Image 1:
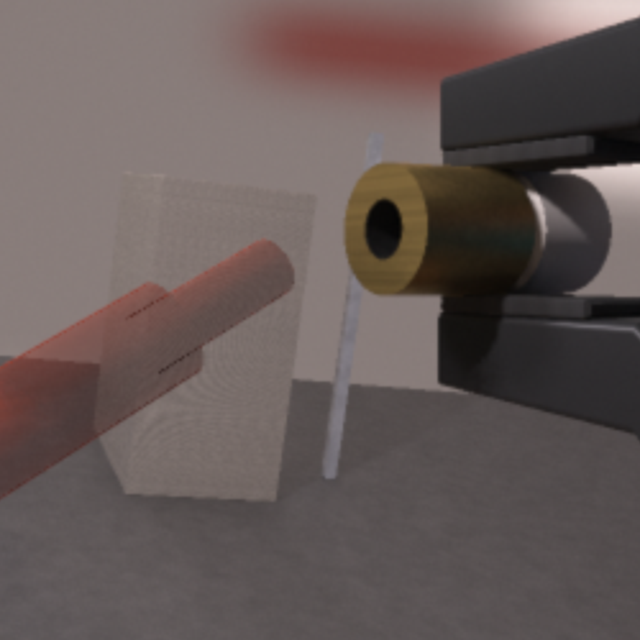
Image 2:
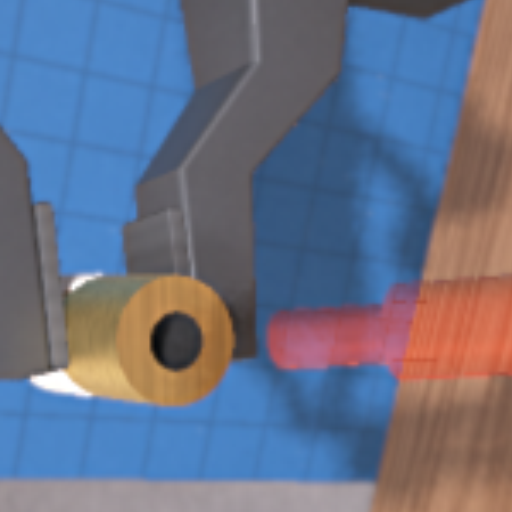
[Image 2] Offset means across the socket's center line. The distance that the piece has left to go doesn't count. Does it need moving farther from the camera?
No.
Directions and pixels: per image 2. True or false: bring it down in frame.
True
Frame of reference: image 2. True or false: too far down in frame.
False
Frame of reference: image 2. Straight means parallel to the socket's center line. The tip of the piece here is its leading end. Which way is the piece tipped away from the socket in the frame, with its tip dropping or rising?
dropping
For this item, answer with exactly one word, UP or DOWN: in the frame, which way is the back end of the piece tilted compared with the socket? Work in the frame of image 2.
UP
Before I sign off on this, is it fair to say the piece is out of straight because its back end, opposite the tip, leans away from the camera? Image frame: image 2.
Yes
